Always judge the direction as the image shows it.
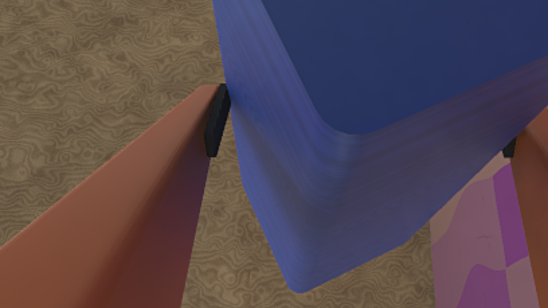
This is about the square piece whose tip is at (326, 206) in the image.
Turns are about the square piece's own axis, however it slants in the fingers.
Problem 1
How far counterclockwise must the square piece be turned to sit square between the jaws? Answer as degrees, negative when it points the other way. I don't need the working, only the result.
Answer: -27
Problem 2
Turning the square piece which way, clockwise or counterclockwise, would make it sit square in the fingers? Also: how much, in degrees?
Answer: 27° clockwise
